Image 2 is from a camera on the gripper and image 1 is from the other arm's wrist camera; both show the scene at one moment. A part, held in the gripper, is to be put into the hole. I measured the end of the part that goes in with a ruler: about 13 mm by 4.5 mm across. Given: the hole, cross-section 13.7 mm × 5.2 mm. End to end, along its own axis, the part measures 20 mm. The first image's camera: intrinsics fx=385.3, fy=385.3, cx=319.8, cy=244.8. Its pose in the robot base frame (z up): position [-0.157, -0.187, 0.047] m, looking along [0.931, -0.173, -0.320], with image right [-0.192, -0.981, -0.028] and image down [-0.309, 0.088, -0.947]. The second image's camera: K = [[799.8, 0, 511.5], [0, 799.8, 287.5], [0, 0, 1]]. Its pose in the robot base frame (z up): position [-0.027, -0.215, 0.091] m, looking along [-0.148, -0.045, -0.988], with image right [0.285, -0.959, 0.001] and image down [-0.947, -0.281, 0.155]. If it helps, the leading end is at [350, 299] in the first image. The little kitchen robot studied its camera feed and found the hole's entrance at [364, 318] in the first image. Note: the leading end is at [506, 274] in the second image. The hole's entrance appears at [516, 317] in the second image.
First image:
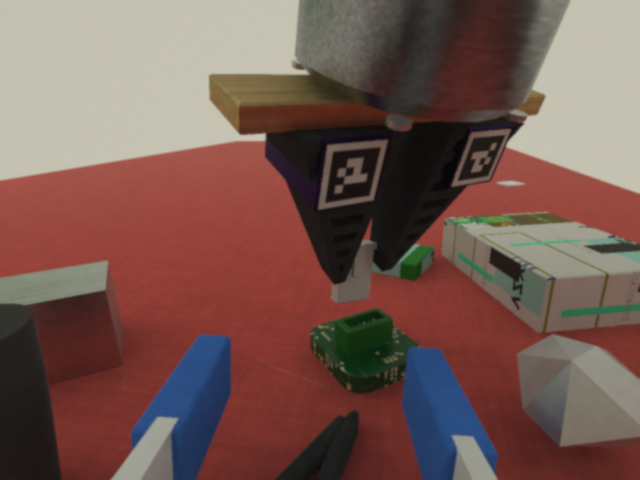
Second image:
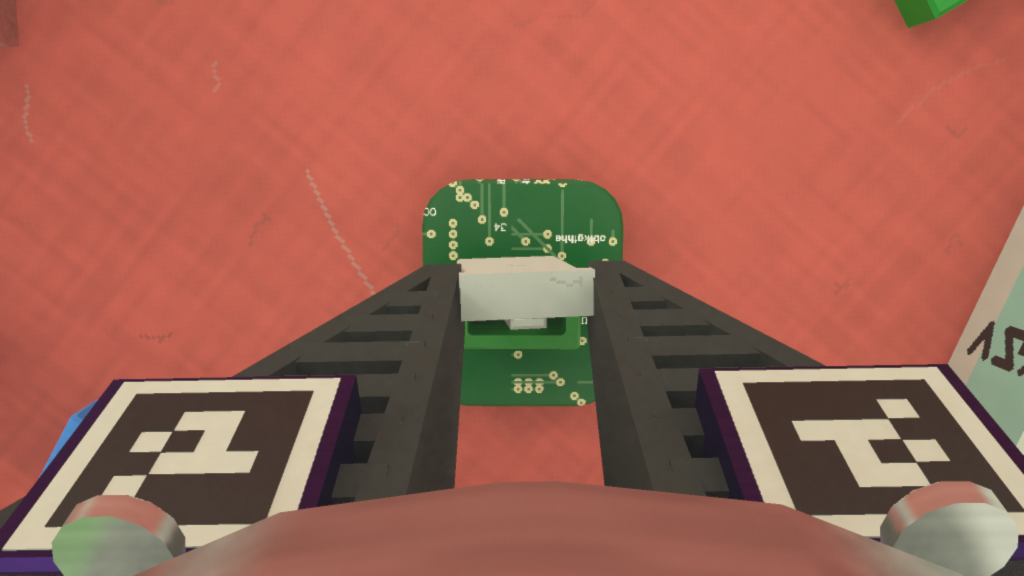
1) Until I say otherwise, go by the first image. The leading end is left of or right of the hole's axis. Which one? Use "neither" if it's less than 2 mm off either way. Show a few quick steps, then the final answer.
Leading end at [350, 299], hole at [364, 318]
Gap along the axis ≈ 4.8 mm
Pushed straight in, it lands at [350, 311]
Its miss has a component of 13.9 px left
Scale that way ≈ 2.94 px/mm
Offset = 13.9 / 2.94 = 4.7 mm
Answer: left

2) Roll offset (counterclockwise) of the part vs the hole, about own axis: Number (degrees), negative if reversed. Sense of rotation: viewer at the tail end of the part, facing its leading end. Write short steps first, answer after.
Across its leading end, its midline runs from [333, 301] to [365, 296]
Matched to the hole, that would run from [333, 301] to [365, 297]
So it's rolled about 1° counterclockwise
Answer: 1

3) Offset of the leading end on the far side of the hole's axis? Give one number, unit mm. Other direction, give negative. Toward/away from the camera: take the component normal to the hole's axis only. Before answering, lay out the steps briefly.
Leading end at [350, 299], hole at [364, 318]
Gap along the axis ≈ 4.8 mm
Pushed straight in, it lands at [350, 311]
Its miss has a component of 7.0 px away from the camera
Scale that way ≈ 1.44 px/mm
Offset = 7.0 / 1.44 = 4.9 mm
Answer: 4.9

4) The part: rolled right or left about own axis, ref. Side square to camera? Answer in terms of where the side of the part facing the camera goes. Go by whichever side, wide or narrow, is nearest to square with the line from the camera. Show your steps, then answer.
Across its leading end, its midline runs from [333, 301] to [365, 296]
Square to the camera, that would run from [331, 297] to [369, 301]
So it's rolled about 35° right
Answer: right

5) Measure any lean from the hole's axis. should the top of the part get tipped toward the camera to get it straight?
yes

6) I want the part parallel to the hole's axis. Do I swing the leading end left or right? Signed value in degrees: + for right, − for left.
5
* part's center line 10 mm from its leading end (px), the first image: [352, 271]
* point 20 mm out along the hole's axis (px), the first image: [364, 263]
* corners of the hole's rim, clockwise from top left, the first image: [342, 320], [376, 310], [385, 317], [350, 327]
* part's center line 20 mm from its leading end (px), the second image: [528, 295]
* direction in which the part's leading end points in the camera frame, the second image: [-0.12, -0.13, 0.98]
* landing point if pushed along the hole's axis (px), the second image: [506, 269]
